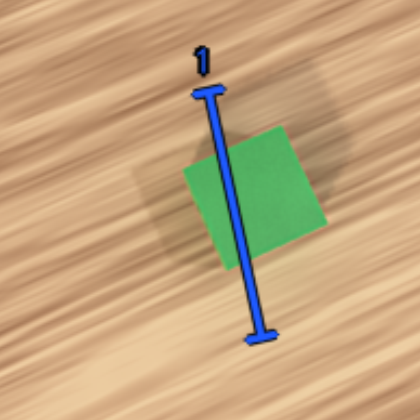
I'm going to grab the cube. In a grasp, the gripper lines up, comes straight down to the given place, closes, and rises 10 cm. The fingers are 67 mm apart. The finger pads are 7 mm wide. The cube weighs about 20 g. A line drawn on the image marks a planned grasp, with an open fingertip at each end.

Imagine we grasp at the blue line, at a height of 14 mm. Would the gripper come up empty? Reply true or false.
false
